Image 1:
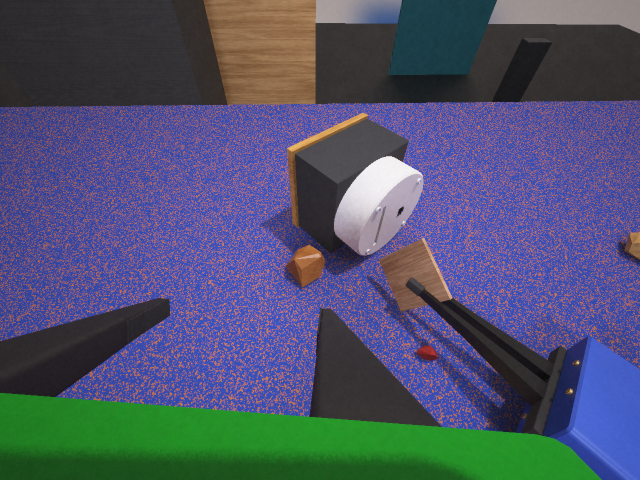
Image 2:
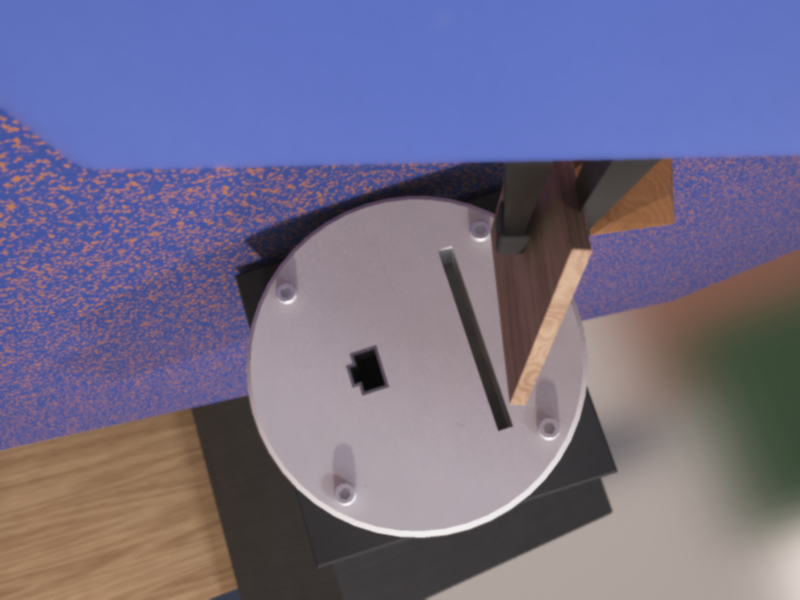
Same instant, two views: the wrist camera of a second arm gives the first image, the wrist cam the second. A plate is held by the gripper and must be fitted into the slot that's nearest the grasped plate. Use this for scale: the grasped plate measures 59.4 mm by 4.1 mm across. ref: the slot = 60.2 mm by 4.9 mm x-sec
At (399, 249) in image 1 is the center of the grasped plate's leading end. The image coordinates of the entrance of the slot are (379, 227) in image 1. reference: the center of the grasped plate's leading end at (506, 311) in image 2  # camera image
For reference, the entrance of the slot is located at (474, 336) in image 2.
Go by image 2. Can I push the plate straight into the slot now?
Not yet. Tilt the plate's tail end 9° left and 28° down in the image, pivoting on its leading end. Roll it 17° counterclockwise, as seen from its tail end. Move the plate 7.8 mm left and 2.2 mm down in the image. Then guide it straight in.
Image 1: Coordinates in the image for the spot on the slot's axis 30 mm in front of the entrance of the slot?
(402, 243)
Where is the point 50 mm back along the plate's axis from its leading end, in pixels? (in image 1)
(421, 297)
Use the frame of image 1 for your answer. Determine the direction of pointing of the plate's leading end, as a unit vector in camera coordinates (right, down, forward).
[-0.35, -0.91, 0.21]
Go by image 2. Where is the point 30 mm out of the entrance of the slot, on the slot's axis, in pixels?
(477, 321)
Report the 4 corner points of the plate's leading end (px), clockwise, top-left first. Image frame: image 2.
(490, 232), (503, 233), (525, 405), (509, 405)
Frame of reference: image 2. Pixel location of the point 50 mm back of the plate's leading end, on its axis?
(552, 176)
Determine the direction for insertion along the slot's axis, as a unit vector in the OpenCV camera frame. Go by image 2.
[0.06, 0.18, 0.98]
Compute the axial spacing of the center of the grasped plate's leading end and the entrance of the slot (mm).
33.1 mm
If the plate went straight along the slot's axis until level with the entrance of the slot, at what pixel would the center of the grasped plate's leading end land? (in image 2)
(499, 329)
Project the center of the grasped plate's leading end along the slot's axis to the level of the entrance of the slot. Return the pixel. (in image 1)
(374, 230)
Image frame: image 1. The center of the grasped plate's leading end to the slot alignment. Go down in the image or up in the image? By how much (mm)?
Up, 6.2 mm
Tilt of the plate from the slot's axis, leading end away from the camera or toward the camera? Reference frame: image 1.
Toward
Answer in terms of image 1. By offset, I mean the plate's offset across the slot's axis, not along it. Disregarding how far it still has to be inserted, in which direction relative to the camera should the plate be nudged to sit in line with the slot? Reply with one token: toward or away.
away
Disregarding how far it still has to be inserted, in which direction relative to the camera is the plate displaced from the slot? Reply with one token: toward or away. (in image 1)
toward
